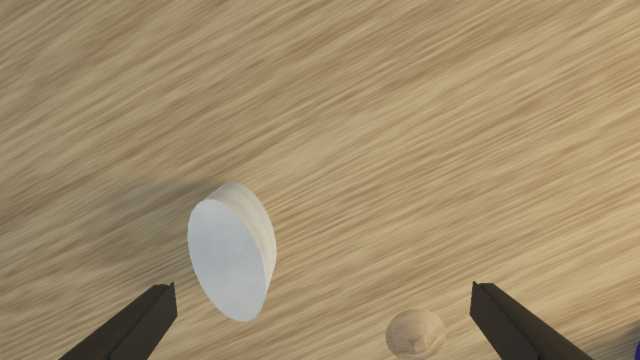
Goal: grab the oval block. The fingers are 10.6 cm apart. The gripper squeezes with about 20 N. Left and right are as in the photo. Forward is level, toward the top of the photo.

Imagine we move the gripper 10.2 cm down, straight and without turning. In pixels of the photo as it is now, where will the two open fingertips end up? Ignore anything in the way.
(243, 212) and (401, 211)

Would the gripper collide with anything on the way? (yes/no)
yes

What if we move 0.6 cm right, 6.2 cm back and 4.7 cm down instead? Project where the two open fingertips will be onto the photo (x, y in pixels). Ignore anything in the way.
(235, 351) and (431, 351)

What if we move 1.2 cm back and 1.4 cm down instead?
(193, 305) and (452, 304)

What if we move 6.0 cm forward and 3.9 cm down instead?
(202, 124) and (444, 122)

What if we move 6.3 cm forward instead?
(157, 122) and (490, 119)
